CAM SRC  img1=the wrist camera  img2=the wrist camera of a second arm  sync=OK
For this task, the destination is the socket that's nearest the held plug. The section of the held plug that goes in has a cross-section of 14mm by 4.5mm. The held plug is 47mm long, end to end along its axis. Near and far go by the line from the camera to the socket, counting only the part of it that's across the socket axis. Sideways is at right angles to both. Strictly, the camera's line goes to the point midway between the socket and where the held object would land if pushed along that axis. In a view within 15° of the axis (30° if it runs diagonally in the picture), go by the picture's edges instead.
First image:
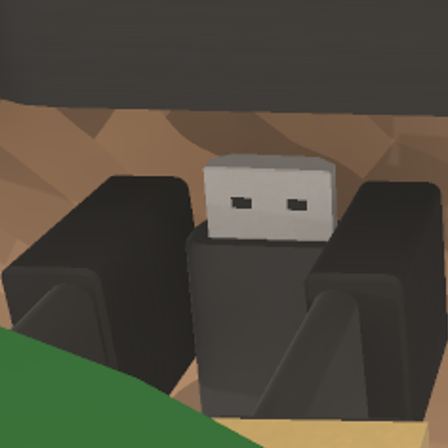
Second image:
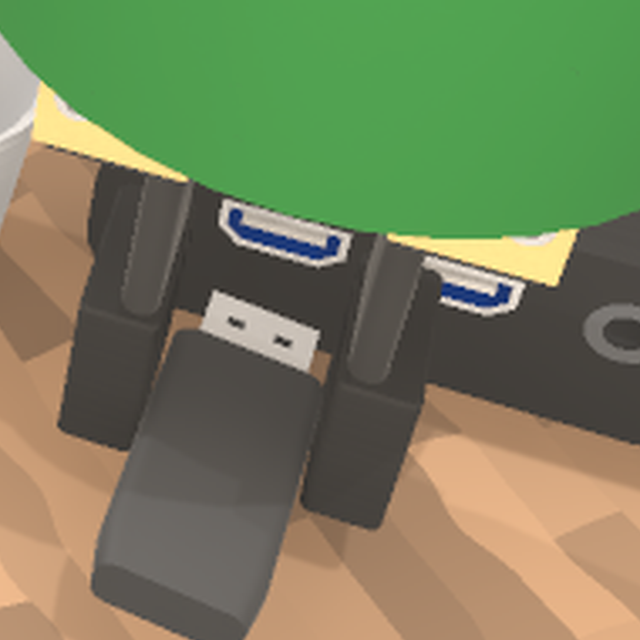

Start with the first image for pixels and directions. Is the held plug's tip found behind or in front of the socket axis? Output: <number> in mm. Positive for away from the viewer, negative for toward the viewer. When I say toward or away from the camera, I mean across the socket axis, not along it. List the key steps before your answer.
The first image: tip at [272, 161], socket at [245, 73]
The second image: tip at [262, 321], socket at [282, 235]
Let g be the gap along the axis, d the offset away from the first image's camera, and s the offset to the right in the first image
s ≈ 1.6 mm
In the first image it looks 10.4 mm out along the axis: 0.95 g - 0.3 d = 10.4
In the second image it looks 11.2 mm out along the axis: 0.7 g + 0.67 d + 0.26 s = 11.2
Solving: g = 12.1 mm, d = 3.5 mm
Answer: 3.5
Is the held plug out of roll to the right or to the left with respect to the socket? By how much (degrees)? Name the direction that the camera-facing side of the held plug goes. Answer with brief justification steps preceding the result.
Across its tip, its midline runs from [209, 159] to [334, 164]
Matched to the socket, that would run from [210, 157] to [333, 166]
So it's rolled about 4° to the right
Answer: right, 4 degrees
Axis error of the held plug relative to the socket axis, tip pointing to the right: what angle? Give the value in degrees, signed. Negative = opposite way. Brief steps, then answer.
Tip at [272, 161]
20 mm back along its center line: [280, 313]
If it were straight, that would be at [290, 312]
The difference has a component of 9.6 px to the left
At about 8.67 px/mm, that's 9.6 / 8.67 = 1.1 mm
Its back end leans asin(1.1 / 20) = 3° that way, so its tip points to the right
Answer: 3
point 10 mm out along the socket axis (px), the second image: [269, 288]
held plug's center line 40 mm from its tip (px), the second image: [183, 559]
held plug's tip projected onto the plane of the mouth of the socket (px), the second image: [278, 257]
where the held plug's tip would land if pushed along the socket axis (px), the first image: [260, 61]
